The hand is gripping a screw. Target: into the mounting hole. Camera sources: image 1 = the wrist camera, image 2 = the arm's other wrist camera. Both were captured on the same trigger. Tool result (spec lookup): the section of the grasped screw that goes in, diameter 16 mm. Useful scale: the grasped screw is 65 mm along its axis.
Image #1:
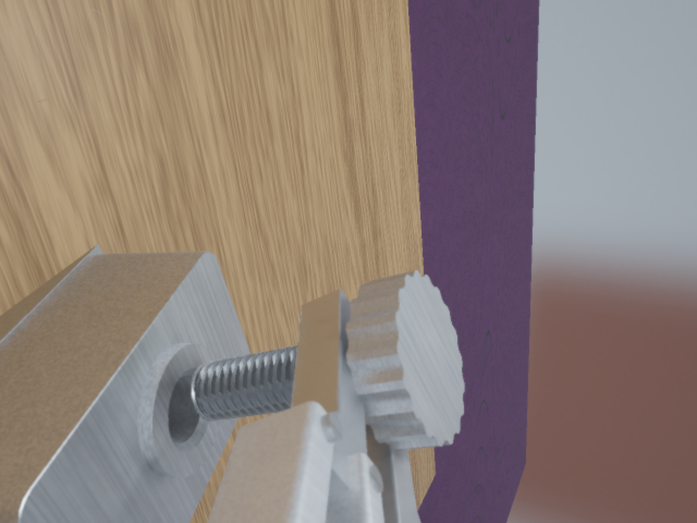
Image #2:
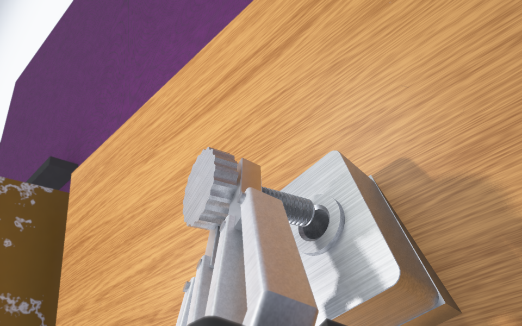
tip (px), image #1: (209, 391)
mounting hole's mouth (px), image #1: (191, 409)
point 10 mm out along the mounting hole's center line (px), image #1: (225, 411)
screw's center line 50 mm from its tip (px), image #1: (374, 365)
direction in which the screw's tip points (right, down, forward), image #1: [-0.86, 0.22, 0.45]
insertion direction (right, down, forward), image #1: [-0.96, 0.02, 0.29]
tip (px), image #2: (306, 213)
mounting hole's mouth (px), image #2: (313, 222)
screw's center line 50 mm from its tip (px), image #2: (225, 193)
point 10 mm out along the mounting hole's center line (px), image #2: (302, 215)
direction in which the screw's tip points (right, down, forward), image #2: [0.85, 0.26, 0.45]
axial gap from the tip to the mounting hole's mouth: 3.0 mm
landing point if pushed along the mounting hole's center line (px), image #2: (309, 215)
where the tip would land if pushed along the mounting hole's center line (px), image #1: (199, 391)

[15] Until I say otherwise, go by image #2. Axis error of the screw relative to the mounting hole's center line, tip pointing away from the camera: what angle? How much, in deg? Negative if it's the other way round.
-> -6

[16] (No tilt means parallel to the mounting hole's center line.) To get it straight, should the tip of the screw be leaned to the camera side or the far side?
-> Lean it 6° to the far side.

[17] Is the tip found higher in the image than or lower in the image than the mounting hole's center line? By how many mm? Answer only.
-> higher, 2.4 mm

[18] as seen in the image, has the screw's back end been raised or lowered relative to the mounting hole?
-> it's been lowered.

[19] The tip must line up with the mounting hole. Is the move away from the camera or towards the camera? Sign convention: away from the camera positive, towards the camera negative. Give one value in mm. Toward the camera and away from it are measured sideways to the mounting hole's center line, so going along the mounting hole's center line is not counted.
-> -5.3

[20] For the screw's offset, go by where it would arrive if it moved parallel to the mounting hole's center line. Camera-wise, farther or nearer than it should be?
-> Farther

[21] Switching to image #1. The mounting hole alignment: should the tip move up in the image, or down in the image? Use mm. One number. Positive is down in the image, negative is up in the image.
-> 4.8

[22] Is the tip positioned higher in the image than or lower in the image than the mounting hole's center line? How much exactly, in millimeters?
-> higher, 4.8 mm
